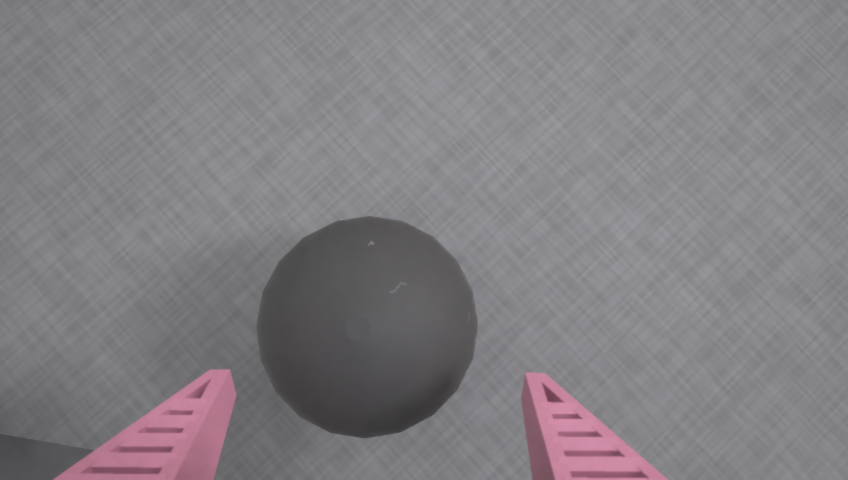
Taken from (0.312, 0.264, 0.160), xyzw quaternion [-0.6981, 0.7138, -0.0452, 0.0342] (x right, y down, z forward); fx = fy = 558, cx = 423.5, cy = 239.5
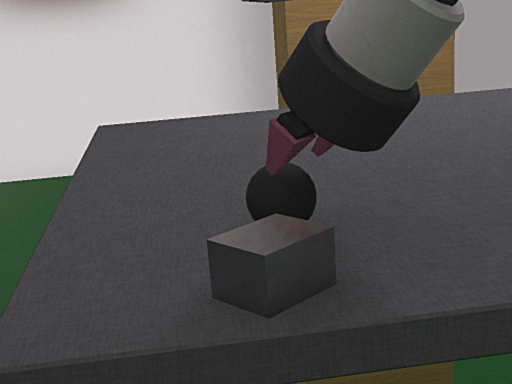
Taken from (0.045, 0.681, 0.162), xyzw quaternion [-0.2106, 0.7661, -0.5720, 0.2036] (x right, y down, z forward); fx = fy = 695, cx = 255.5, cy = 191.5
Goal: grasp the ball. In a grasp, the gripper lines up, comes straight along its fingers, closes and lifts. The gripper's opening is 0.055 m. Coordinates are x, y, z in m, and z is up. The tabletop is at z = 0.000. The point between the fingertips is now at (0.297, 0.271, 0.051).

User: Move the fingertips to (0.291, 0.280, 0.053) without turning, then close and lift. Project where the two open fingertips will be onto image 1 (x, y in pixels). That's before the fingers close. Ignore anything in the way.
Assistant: (179, 420) and (477, 423)

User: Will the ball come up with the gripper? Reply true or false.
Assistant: false

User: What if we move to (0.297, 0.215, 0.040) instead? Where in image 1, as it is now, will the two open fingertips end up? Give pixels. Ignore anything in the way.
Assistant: (517, 368) and (775, 371)

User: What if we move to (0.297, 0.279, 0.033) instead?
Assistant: (224, 371) and (471, 374)

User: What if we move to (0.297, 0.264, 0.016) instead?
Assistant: (308, 361) and (525, 364)

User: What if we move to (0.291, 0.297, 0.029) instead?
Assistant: (150, 398) and (392, 401)

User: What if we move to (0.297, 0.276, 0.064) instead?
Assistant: (179, 393) and (507, 397)
